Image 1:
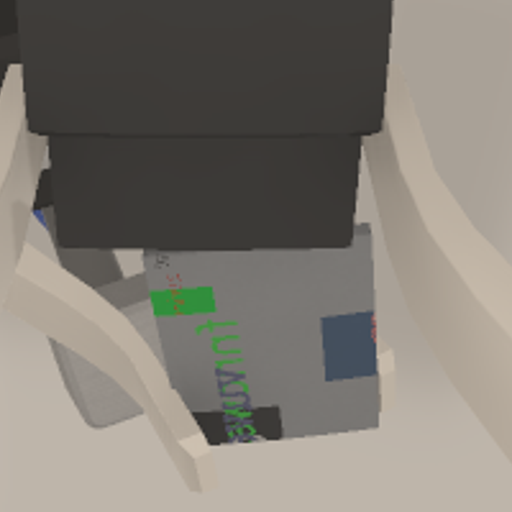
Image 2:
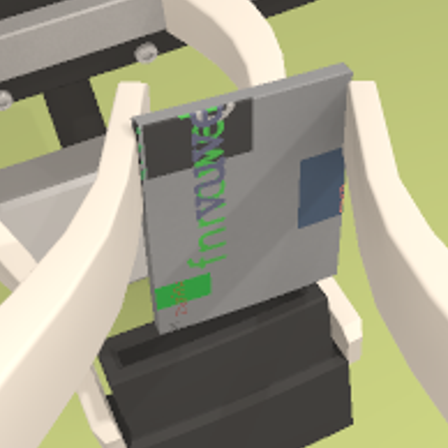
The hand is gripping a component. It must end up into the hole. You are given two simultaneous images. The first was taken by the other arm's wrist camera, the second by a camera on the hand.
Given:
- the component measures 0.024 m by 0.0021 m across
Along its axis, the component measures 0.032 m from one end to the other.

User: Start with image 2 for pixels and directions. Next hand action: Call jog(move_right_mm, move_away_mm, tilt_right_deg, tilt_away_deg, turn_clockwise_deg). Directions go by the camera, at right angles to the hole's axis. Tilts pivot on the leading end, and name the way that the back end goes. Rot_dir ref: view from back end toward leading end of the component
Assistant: jog(-5.3, -0.8, -7, -2, 1)

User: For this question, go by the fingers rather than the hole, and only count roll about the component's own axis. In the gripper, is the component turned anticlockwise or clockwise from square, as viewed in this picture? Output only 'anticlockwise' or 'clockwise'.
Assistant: anticlockwise

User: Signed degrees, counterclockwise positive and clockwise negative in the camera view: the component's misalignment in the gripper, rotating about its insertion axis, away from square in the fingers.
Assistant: 24°
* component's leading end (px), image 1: (256, 240)
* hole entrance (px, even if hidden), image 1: (204, 231)
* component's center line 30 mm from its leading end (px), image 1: (280, 424)
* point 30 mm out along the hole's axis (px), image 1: (204, 420)
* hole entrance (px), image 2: (209, 321)
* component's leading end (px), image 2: (248, 300)
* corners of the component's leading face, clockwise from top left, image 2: (154, 323), (328, 265), (336, 275), (160, 335)
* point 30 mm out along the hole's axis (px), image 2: (164, 148)
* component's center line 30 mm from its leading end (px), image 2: (246, 109)
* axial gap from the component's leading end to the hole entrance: 0.17 cm
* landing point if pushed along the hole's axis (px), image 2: (249, 308)
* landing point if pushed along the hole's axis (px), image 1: (256, 228)
